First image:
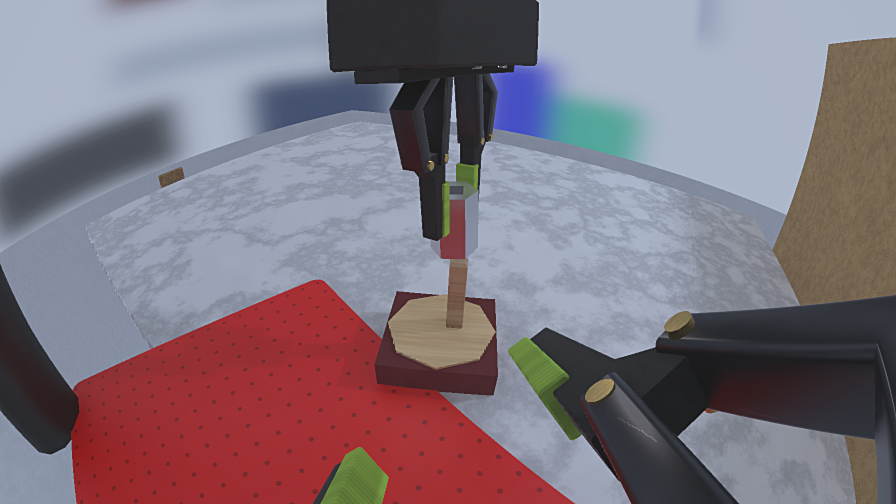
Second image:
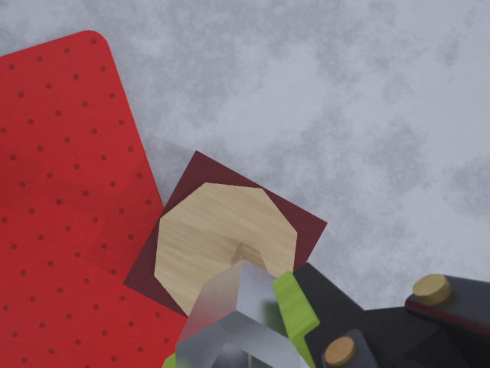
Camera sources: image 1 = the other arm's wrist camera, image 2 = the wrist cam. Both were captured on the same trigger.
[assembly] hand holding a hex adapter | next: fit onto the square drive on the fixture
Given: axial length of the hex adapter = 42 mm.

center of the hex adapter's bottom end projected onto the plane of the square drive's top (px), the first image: (453,260)
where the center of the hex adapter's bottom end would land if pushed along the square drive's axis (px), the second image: (242,293)
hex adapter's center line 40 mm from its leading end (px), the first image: (452,192)
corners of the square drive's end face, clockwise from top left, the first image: (452,255), (467,256), (466,264), (451,263)
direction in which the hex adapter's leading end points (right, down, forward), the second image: [0.05, -0.03, 1.00]
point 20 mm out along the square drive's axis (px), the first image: (461,234)
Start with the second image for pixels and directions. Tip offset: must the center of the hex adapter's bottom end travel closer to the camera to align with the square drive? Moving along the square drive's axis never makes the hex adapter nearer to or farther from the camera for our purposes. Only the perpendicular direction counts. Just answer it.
no
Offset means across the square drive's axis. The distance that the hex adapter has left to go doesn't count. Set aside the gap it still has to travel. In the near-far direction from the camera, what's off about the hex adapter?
It's too near the camera.
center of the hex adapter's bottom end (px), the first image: (454,247)
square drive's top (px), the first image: (459,259)
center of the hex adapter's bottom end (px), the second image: (244,303)
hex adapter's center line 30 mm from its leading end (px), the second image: (240,351)
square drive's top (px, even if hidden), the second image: (253,294)
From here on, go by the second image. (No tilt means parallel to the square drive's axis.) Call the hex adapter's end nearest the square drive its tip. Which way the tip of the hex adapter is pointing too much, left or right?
It points too much to the right.
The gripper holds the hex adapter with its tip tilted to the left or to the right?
The tip is tilted to the right.
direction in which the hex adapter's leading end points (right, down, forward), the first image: [0.03, 0.82, 0.57]
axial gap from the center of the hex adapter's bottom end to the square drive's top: 10.2 mm
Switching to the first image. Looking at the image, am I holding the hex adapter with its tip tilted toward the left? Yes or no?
No
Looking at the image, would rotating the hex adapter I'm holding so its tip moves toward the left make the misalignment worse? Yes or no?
No
